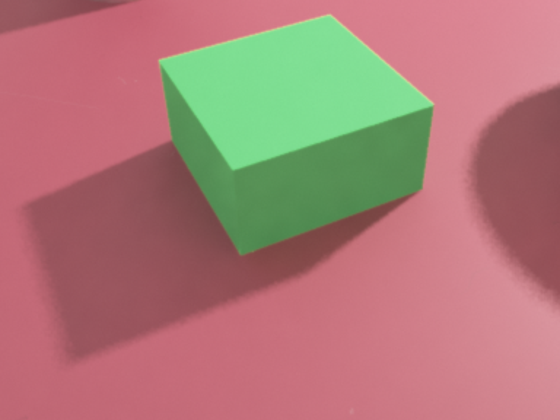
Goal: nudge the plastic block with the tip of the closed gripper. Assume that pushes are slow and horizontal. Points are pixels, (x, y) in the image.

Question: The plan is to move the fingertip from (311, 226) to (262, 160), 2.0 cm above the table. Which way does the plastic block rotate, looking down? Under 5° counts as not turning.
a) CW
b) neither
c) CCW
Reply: a
